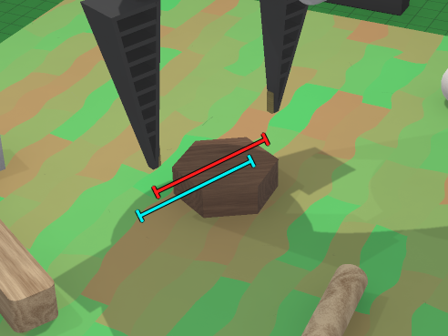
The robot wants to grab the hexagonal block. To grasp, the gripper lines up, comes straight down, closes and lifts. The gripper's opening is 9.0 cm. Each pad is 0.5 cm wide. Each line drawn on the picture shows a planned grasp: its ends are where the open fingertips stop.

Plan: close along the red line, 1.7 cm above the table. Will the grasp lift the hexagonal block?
Yes
